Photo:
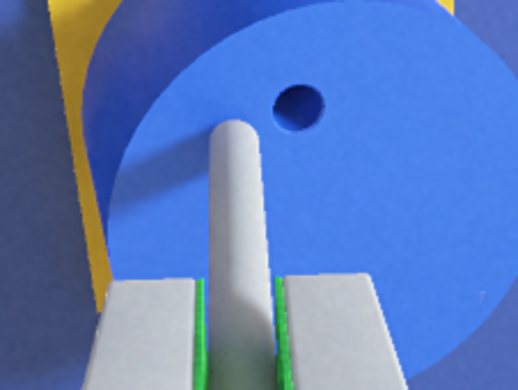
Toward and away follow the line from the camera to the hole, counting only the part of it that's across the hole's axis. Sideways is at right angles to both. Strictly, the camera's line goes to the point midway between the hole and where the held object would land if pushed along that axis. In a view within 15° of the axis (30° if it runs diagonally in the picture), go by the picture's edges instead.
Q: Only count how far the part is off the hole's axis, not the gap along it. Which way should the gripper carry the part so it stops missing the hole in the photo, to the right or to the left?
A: It should carry it to the right.
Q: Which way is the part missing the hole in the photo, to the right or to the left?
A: It's missing it to the left.
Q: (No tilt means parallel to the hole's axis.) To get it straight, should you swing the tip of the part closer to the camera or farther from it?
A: closer
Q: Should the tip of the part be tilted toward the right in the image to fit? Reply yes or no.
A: no
